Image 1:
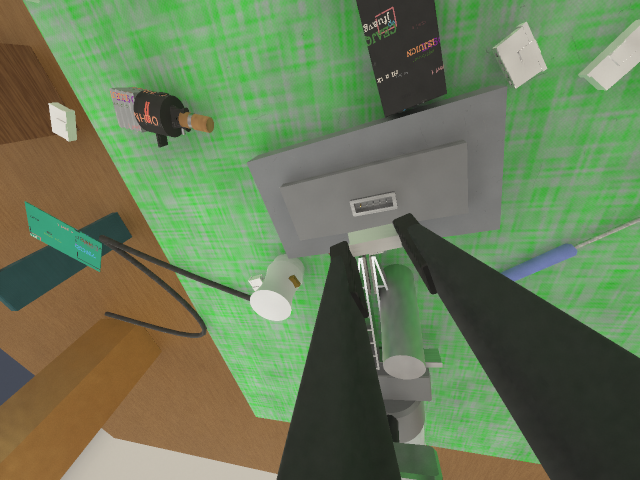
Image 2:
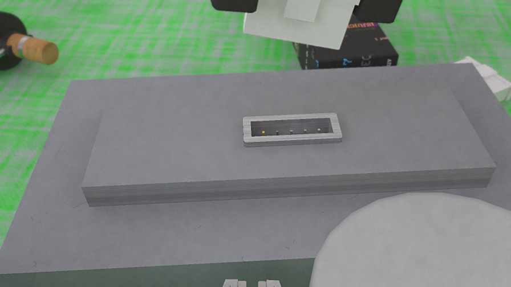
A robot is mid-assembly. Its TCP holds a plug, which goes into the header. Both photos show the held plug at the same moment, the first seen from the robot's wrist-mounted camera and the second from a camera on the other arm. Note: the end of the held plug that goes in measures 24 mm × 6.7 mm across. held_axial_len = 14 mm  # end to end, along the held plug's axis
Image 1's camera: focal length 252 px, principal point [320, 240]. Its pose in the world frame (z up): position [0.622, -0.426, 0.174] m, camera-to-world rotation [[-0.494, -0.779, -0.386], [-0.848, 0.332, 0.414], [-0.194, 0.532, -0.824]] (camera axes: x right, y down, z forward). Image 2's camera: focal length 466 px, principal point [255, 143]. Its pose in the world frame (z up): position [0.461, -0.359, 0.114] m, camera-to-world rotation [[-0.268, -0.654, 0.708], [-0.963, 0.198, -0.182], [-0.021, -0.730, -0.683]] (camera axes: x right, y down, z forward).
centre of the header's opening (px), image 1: [373, 204]
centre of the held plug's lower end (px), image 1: [370, 233]
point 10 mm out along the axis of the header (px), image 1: [372, 211]
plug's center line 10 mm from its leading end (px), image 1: [373, 242]
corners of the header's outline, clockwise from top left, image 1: [353, 203], [391, 196], [393, 206], [355, 213]
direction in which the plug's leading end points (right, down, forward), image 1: [0.00, -0.47, 0.88]
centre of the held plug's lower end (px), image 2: [290, 35]
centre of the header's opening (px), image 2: [291, 127]
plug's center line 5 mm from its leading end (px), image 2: [295, 17]
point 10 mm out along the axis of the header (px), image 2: [292, 100]
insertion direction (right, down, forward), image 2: [0.02, 0.73, 0.68]
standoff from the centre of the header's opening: 32.1 mm
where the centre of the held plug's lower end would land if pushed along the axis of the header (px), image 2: [287, 131]
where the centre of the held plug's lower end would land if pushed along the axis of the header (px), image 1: [371, 208]
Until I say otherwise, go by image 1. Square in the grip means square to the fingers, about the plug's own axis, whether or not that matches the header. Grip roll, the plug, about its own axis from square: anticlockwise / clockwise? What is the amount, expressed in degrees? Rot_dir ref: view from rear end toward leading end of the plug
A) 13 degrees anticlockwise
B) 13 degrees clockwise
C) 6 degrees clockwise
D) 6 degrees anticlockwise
B
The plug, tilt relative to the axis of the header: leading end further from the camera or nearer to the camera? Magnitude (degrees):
4 degrees further
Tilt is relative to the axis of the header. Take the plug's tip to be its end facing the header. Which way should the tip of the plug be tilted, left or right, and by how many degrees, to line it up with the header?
Right, 11 degrees
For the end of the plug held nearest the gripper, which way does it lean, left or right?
right
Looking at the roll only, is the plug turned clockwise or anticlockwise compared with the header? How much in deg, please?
3 degrees clockwise
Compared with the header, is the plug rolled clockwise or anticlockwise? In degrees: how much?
3 degrees clockwise
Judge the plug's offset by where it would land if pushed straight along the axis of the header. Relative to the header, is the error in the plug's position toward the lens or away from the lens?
Away from the lens
